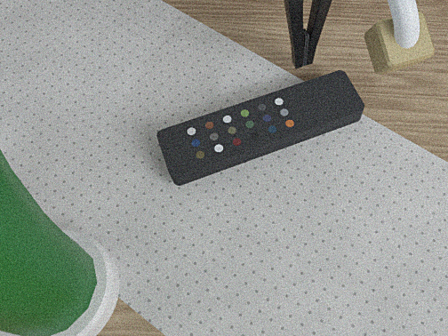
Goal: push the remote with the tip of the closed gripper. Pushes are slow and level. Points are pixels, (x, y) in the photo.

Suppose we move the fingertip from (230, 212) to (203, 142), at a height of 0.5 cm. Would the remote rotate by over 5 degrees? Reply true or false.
true
